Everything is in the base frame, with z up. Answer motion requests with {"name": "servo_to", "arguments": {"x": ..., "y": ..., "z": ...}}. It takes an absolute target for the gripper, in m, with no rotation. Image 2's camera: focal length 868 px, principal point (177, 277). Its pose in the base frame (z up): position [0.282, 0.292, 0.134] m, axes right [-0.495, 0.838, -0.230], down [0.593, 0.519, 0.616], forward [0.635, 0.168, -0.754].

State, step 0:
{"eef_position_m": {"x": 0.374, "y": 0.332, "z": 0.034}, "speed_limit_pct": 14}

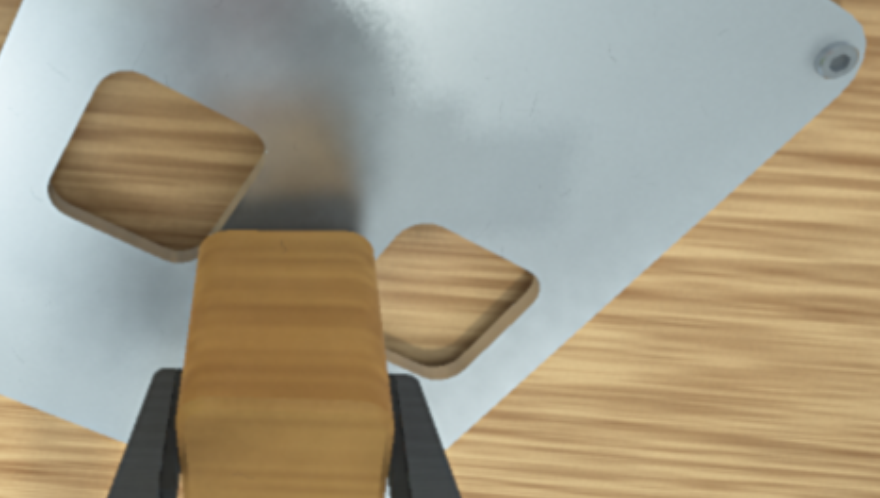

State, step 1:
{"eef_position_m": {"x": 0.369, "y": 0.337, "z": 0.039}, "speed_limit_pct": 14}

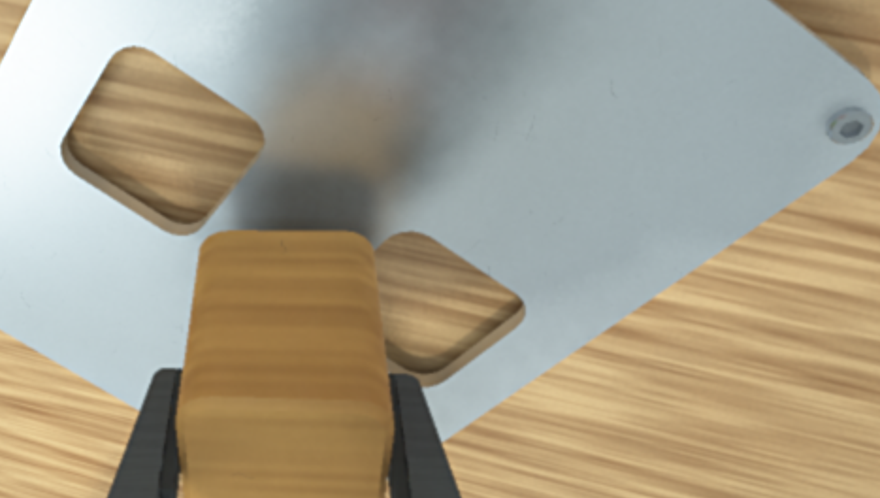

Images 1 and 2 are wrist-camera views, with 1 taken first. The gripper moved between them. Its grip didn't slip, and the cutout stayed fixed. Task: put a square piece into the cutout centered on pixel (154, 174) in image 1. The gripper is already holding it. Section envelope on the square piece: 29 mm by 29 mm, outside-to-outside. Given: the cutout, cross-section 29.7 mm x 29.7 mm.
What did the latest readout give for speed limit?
14%

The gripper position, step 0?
{"x": 0.374, "y": 0.332, "z": 0.034}
